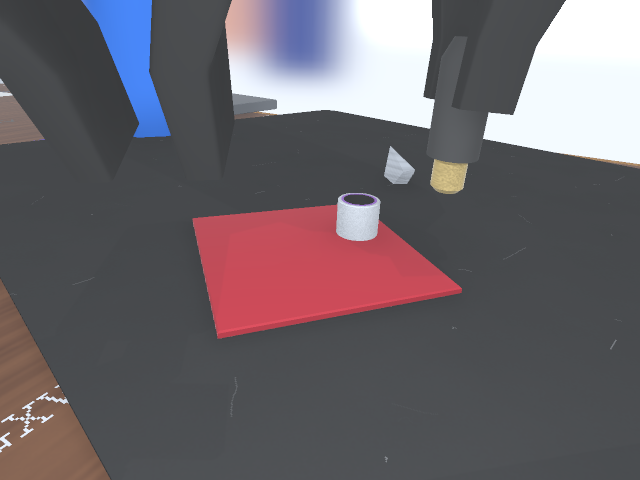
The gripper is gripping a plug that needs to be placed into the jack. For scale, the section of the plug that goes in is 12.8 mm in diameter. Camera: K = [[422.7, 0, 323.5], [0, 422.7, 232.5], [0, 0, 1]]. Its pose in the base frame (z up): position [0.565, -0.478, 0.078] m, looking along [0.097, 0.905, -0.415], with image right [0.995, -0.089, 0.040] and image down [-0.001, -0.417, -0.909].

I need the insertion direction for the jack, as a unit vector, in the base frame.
[0.00, 0.00, -1.00]
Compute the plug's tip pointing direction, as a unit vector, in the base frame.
[0.00, 0.04, -1.00]
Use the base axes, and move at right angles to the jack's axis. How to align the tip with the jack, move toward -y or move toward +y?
+y
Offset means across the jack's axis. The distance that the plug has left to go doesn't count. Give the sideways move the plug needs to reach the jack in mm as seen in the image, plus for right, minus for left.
-34.1 mm
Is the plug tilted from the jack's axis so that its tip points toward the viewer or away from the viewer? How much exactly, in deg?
2° away
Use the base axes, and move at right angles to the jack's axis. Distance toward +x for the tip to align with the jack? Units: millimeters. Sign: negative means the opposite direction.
-32.8
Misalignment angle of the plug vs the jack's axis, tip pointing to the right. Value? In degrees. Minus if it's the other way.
-1
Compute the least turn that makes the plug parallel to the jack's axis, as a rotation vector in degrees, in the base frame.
[-2, 0, 0]
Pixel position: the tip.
(445, 189)
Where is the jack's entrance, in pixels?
(359, 199)
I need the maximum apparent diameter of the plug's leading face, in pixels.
23
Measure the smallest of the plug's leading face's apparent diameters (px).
7
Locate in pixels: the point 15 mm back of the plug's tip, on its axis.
(452, 153)
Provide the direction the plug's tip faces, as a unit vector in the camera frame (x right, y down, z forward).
[-0.04, 0.89, 0.45]
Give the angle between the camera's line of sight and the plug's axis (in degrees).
71
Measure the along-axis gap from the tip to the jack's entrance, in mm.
7.7
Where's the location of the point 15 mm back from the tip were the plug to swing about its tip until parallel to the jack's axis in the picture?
(451, 152)
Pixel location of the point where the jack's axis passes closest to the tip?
(360, 181)
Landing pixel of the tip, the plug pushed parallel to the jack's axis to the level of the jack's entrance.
(442, 208)
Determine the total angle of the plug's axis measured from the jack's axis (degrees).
2
